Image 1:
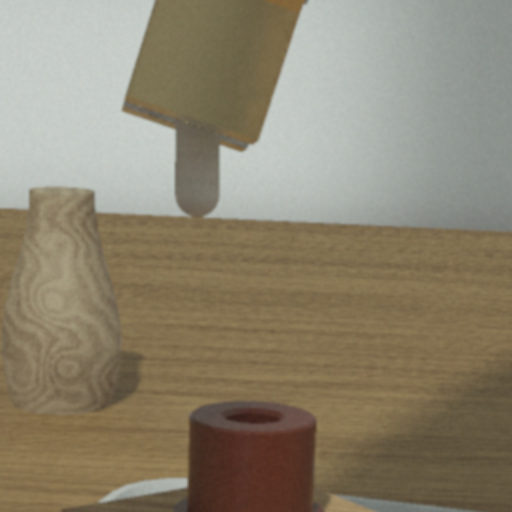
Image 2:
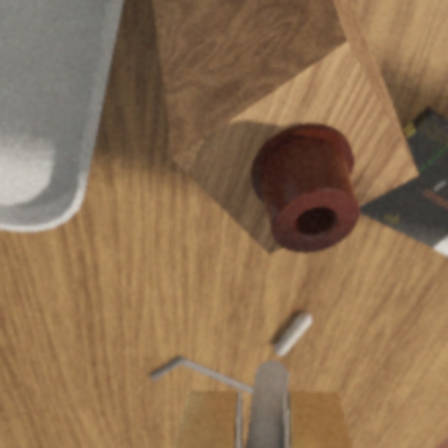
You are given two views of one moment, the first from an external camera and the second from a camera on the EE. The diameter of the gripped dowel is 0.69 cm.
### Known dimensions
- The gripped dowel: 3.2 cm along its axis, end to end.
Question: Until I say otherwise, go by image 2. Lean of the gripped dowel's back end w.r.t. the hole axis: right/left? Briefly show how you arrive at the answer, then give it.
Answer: Tip at [273, 362]
10 mm back along its center line: [268, 406]
If it were straight, that would be at [281, 405]
The difference has a component of 12.7 px left
At about 5.04 px/mm, that's 12.7 / 5.04 = 2.5 mm
Its back end leans asin(2.5 / 10) = 14° that way, so its tip points right
Answer: Left
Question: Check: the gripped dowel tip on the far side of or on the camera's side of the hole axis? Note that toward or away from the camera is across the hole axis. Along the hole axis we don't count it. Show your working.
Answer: Image 2: tip at [273, 362], hole at [315, 223]
Image 1: tip at [197, 216], hole at [253, 415]
Let g be the gap along the axis, d the offset away from image 2's camera, and s the offset to the right in image 2
s ≈ -14.8 mm
In image 2 it looks 24.1 mm out along the axis: 0.75 g + 0.66 d + 0.05 s = 24.1
In image 1 it looks -9.6 mm across the axis (right is positive): -0.96 d + 0.28 s = -9.6
Solving: g = 28.1 mm, d = 5.7 mm
Answer: Far side
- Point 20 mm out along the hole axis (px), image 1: [257, 284]
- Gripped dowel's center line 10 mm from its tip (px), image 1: [197, 151]
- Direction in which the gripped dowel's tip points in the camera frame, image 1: [-0.01, 1.00, 0.01]
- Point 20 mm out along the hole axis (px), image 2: [334, 299]
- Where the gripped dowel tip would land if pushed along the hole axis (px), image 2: [253, 257]
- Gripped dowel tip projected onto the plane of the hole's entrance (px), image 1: [192, 393]
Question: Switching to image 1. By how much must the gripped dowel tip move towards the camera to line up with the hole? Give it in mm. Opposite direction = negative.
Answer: 12.8
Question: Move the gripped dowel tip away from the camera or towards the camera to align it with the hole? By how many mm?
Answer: 12.8 mm towards
